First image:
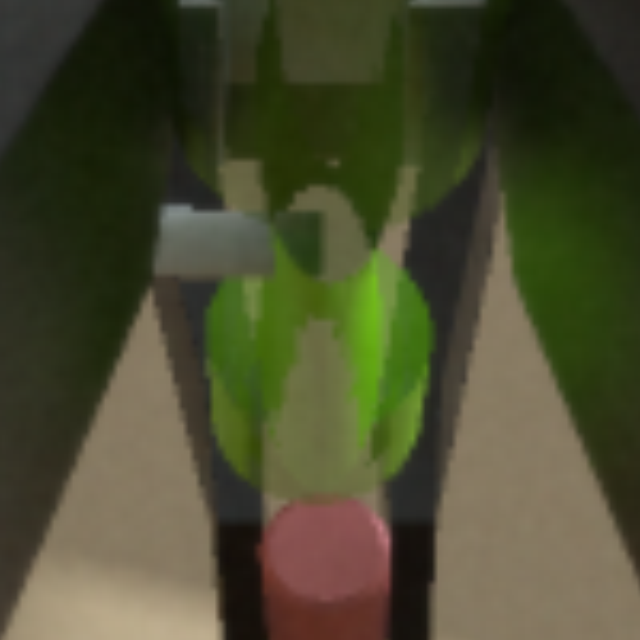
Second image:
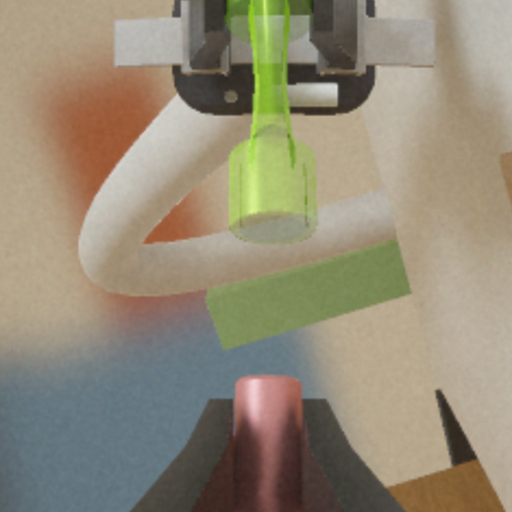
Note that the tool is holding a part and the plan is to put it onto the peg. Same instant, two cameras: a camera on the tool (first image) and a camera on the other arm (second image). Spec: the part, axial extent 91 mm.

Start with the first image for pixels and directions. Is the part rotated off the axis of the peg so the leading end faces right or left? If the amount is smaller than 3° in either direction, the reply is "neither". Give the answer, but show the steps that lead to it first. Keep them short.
Leading end at (315, 411)
50 mm back along its center line: (329, 114)
If it were straight, that would be at (310, 89)
The difference has a component of 17.9 px right
At about 15.77 px/mm, that's 17.9 / 15.77 = 1.1 mm
Its rear end leans asin(1.1 / 50) = 1° that way, so its leading end points left
Answer: neither
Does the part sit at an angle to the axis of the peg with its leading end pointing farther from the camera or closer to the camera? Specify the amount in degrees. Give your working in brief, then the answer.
If it were straight, the part would be seen about 24° from end-on
It's seen about 22° from end-on
Its rear end leans 24 - 22 = 2° closer to the camera, so its leading end points farther from the camera
Answer: 2° farther
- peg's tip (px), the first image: (325, 548)
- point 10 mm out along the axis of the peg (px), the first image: (325, 511)
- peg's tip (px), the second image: (268, 379)
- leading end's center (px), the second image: (273, 229)
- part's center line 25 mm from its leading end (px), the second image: (271, 120)
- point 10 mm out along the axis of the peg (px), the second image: (269, 327)
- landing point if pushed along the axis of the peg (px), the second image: (272, 378)
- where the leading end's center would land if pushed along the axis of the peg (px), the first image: (318, 533)
